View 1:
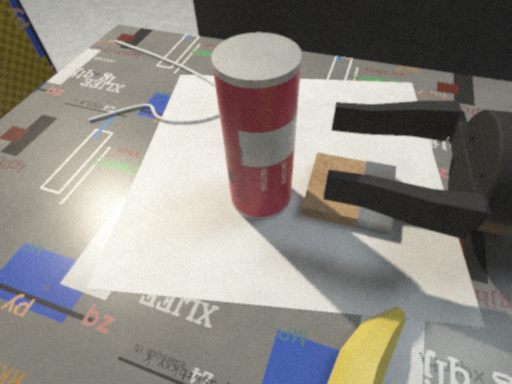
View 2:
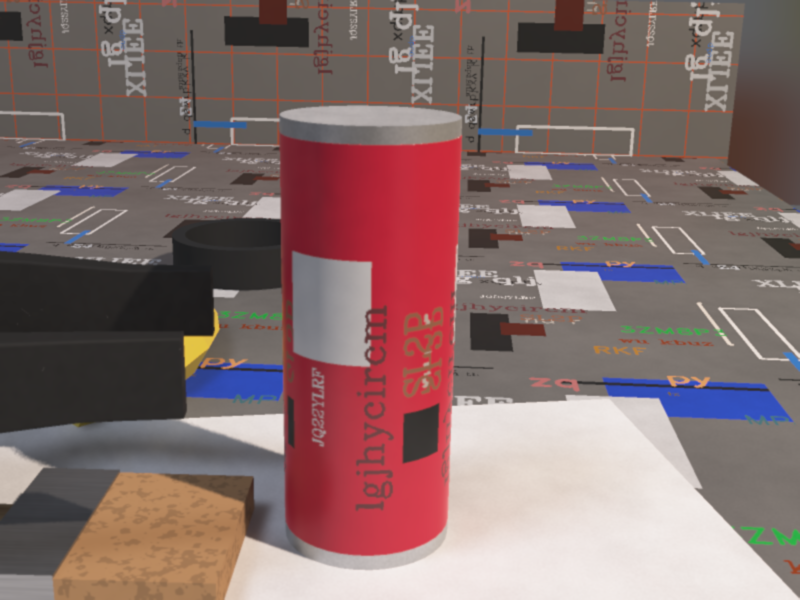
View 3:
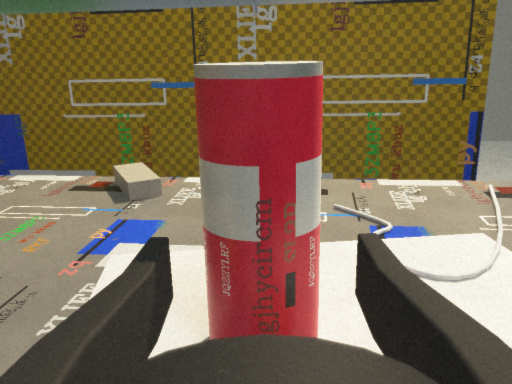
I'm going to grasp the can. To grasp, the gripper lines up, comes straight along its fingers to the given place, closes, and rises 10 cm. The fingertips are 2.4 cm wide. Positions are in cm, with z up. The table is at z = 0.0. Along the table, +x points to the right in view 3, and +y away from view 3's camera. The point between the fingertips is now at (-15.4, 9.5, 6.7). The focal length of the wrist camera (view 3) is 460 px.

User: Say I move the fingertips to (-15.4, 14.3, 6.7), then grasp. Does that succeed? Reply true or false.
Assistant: true

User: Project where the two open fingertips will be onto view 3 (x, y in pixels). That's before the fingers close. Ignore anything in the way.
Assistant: (190, 220) and (334, 217)
